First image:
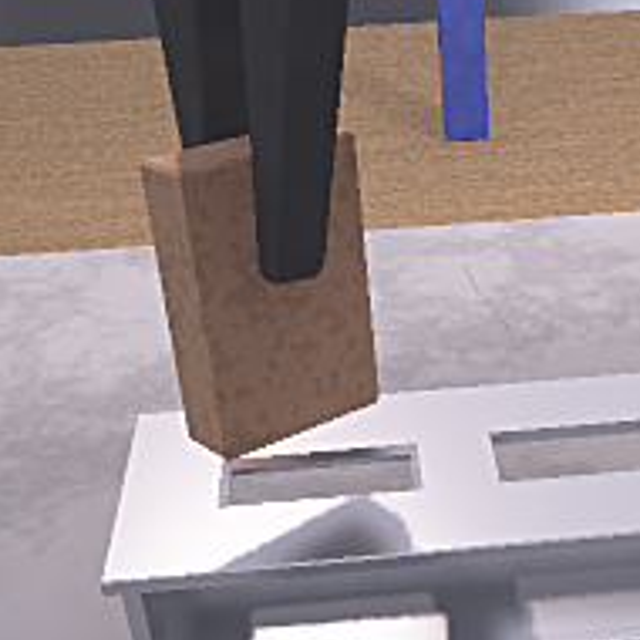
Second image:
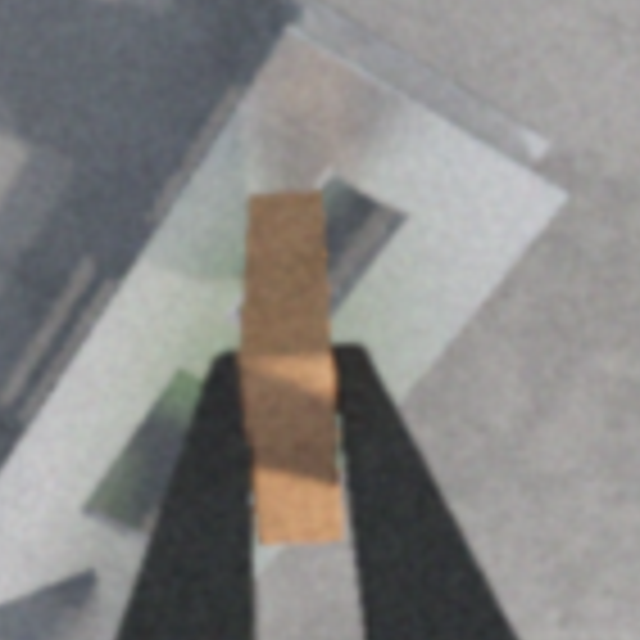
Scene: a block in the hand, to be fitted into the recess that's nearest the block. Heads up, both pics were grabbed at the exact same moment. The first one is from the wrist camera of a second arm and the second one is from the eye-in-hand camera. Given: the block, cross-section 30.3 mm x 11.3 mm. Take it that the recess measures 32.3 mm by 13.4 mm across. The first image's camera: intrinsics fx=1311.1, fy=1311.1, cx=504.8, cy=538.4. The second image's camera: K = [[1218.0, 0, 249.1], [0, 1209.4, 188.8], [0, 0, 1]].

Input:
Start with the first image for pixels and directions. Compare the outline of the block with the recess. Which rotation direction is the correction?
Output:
Clockwise

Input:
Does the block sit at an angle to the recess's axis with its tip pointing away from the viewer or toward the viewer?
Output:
Toward

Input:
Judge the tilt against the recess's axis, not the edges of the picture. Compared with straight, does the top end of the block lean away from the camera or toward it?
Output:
away

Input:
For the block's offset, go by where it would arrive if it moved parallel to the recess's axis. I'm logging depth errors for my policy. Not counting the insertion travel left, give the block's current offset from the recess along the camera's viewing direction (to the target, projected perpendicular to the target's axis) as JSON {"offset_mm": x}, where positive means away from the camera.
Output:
{"offset_mm": -5.9}

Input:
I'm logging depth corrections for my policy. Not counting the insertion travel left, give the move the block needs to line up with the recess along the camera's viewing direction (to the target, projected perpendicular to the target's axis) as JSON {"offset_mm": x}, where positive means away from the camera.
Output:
{"offset_mm": 5.9}

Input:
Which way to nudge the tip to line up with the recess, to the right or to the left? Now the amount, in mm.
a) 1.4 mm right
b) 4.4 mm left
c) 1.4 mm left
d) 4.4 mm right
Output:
d

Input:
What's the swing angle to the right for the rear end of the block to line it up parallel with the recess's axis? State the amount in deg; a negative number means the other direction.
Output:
0

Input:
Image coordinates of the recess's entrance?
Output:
(320, 474)

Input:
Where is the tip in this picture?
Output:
(286, 422)

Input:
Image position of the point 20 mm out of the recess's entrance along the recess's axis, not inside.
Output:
(307, 373)

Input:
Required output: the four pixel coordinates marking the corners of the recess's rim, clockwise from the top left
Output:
(229, 463), (409, 447), (414, 486), (225, 503)

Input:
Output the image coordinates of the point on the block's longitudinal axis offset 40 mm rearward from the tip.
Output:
(254, 182)

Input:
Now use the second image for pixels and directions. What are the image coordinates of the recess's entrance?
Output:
(313, 267)

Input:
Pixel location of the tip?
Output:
(291, 273)

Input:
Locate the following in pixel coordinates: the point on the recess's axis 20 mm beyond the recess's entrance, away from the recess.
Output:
(310, 327)

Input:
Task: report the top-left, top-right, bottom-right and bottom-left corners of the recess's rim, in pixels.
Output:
(331, 177), (398, 216), (297, 351), (233, 315)

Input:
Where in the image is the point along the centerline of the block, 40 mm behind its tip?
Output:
(293, 429)

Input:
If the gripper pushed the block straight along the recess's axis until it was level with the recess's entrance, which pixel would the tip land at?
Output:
(295, 233)

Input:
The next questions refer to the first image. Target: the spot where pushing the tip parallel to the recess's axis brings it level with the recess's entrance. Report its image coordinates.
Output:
(297, 495)

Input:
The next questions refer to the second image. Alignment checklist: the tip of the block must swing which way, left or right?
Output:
right

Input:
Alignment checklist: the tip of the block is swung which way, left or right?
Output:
left
